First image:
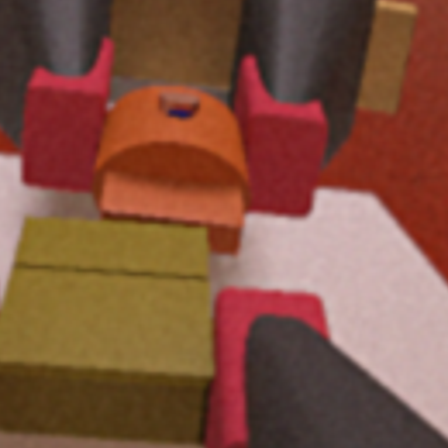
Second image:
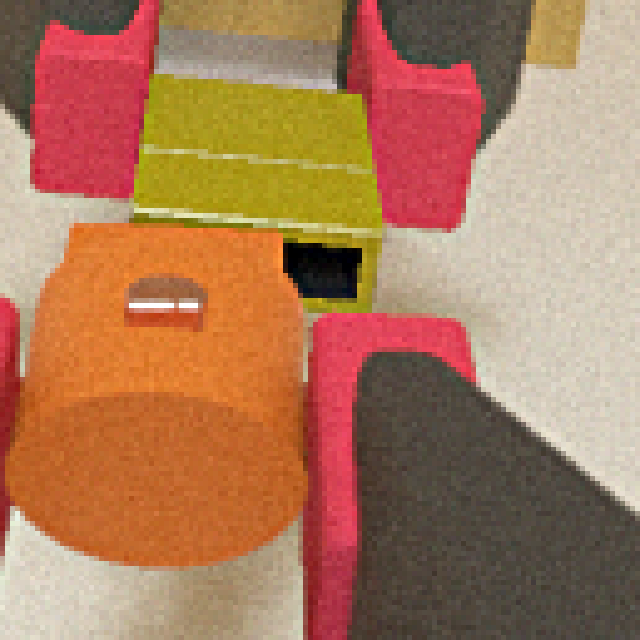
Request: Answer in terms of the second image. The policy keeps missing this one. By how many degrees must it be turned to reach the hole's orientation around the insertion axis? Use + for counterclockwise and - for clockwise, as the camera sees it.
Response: -3°

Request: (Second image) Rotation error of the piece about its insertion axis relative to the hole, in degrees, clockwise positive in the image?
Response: -3

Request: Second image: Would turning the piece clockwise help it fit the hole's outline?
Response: Yes.

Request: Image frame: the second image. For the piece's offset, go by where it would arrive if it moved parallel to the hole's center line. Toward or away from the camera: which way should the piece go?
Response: Away from the camera

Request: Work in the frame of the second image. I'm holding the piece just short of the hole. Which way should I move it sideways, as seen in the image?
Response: Right.

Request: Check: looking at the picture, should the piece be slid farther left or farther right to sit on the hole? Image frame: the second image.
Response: Farther right

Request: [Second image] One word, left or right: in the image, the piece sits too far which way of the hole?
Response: left
